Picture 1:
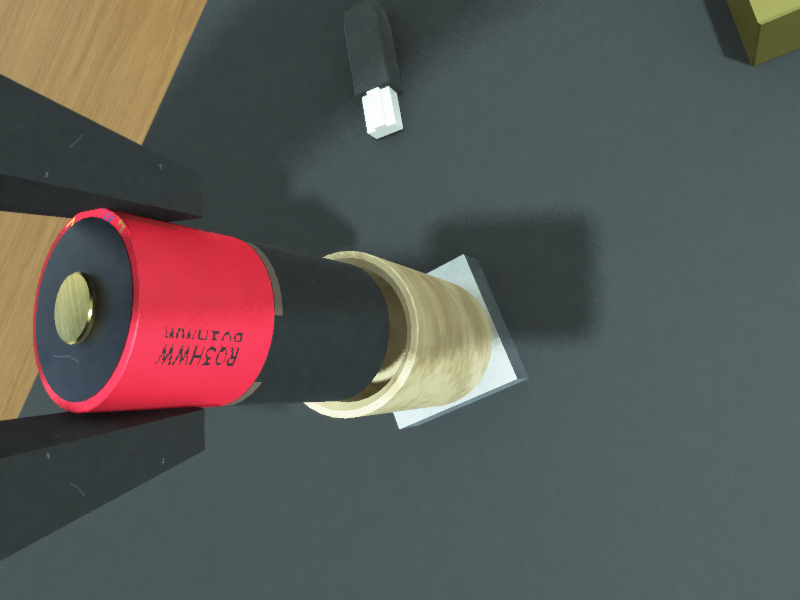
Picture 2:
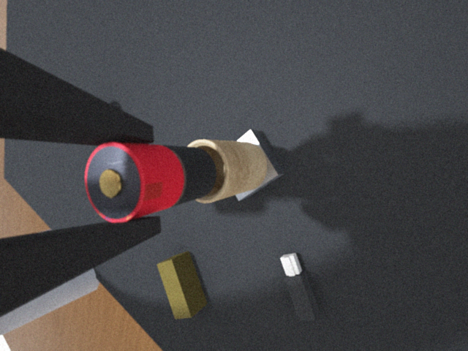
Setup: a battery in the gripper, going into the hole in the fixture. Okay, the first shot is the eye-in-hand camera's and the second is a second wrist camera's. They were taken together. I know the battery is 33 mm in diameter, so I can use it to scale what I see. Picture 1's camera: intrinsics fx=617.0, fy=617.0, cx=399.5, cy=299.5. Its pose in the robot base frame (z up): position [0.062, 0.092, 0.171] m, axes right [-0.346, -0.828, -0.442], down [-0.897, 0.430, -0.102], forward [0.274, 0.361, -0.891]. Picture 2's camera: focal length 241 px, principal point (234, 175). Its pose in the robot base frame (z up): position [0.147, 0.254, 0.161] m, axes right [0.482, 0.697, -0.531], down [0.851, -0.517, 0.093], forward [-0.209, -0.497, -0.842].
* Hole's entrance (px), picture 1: (342, 333)
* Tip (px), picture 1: (335, 331)
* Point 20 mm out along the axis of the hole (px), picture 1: (294, 328)
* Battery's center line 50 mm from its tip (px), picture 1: (143, 314)
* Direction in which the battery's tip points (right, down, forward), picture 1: [0.58, 0.10, 0.81]
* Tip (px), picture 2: (193, 173)
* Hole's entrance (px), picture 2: (202, 171)
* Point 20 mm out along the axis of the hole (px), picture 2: (179, 174)
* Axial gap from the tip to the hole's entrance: 0.0061 m
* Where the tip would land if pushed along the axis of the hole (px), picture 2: (199, 172)
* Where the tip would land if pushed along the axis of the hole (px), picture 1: (348, 332)

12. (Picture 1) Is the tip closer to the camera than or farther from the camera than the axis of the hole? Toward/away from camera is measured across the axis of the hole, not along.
Closer

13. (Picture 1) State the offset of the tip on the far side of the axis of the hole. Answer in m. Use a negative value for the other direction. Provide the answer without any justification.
-0.0019

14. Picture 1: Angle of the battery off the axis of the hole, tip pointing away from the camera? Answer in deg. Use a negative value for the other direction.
-9

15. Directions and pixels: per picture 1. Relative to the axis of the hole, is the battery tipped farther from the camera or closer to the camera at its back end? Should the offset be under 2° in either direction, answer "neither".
Farther
